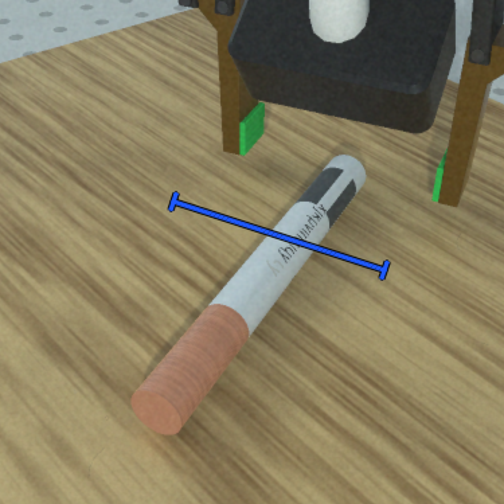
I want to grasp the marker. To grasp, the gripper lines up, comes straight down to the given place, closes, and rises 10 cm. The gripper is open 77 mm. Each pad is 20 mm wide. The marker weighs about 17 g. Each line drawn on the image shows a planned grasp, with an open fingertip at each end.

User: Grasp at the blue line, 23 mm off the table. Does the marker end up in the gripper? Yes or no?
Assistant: No
